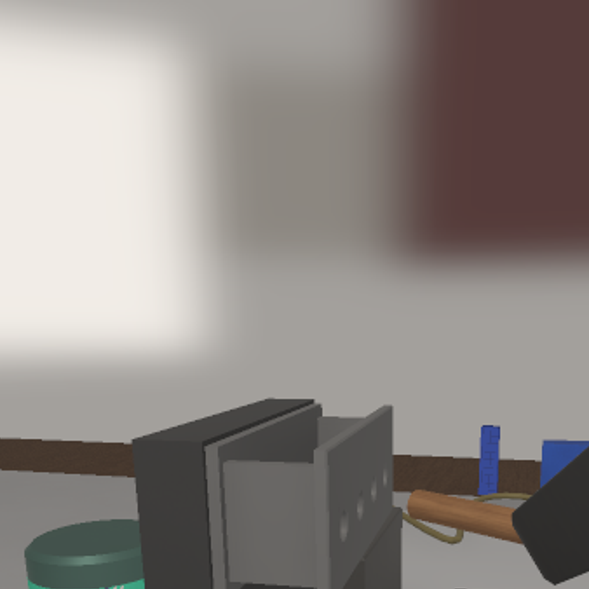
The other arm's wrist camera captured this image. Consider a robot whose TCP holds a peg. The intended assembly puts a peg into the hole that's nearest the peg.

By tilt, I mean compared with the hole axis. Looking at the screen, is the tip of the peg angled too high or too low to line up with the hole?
Too high

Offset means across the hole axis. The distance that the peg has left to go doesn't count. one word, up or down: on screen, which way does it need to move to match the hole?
down

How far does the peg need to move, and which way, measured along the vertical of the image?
5.0 mm toward the bottom

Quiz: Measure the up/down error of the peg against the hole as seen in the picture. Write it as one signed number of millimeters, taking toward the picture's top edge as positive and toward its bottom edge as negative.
+5.0 mm

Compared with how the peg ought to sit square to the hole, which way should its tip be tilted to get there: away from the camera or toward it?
Toward it
